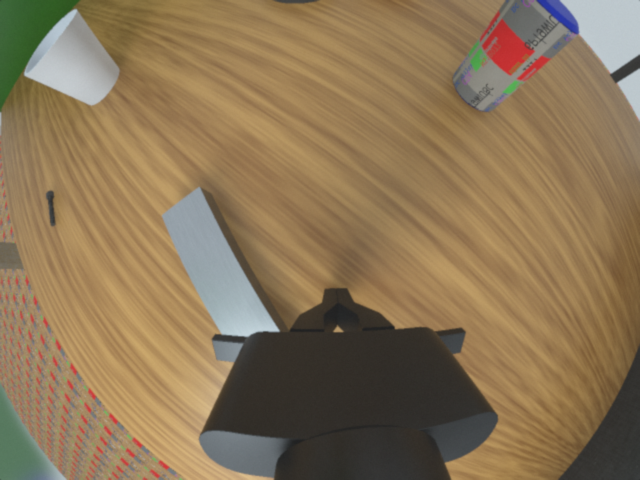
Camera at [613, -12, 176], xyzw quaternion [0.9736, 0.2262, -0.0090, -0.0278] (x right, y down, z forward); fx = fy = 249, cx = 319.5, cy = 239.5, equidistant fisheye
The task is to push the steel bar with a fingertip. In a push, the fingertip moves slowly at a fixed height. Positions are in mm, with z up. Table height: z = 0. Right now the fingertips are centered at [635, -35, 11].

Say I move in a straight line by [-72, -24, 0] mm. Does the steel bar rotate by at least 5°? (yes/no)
yes

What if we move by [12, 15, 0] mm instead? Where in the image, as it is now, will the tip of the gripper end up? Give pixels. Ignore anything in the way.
[361, 286]

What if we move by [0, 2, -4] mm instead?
[337, 295]
